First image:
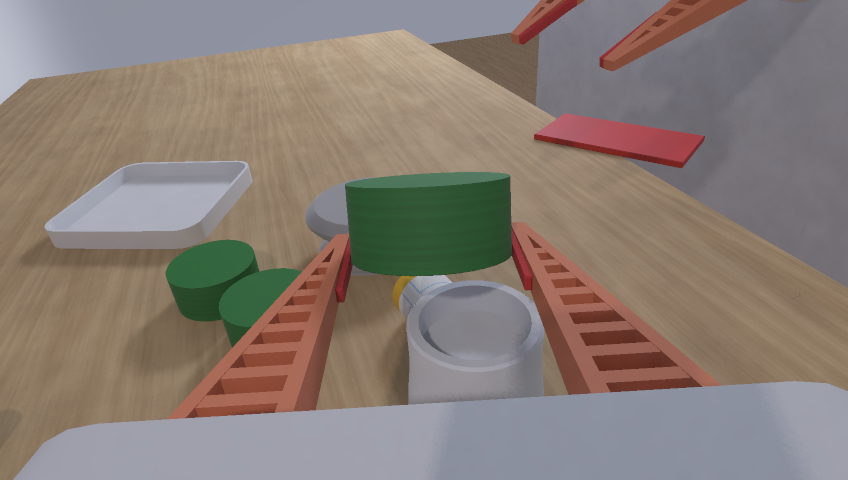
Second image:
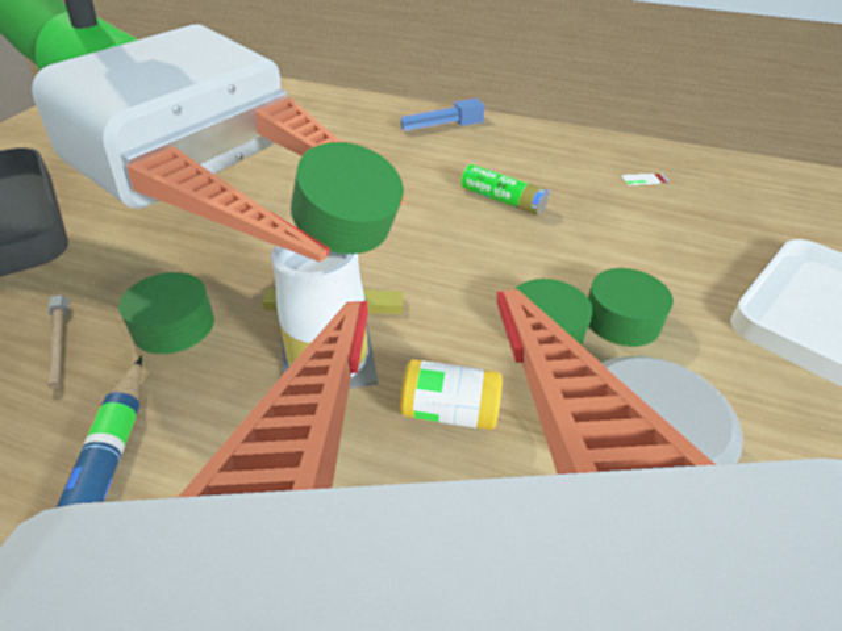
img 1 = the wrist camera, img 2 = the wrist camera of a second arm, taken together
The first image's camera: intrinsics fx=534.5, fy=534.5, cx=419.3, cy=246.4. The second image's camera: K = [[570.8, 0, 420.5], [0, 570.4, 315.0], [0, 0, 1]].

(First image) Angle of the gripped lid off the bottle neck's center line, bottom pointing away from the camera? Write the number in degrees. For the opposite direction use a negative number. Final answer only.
-21
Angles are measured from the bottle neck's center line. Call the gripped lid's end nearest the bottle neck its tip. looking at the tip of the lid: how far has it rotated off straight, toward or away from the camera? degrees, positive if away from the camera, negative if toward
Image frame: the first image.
-21°
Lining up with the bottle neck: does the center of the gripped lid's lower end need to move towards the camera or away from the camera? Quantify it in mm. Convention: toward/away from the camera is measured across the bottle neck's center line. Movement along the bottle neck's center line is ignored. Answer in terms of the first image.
8.7 mm towards
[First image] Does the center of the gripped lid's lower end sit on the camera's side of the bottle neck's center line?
no
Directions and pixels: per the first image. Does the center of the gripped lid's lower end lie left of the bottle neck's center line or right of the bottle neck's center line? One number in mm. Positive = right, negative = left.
-12.5
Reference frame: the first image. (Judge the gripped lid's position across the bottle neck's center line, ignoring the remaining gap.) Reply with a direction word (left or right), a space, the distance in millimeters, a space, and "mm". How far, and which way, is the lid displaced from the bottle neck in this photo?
left 12.5 mm
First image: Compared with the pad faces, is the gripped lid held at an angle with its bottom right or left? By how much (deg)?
1 degree left
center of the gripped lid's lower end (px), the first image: [431, 255]
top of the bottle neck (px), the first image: [474, 319]
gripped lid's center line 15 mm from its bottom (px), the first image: [428, 207]
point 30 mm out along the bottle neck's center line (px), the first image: [473, 237]
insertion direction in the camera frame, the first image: [0.07, 0.84, 0.54]
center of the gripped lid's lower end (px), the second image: [341, 214]
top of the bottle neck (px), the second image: [314, 250]
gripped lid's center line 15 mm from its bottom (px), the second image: [348, 193]
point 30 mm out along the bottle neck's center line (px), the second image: [307, 198]
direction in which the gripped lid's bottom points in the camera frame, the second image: [-0.30, 0.53, 0.80]
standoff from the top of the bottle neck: 18.6 mm
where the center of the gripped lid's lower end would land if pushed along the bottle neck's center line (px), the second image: [344, 246]
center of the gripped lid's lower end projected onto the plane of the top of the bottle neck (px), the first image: [434, 303]
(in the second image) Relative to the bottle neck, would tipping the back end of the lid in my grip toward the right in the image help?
No
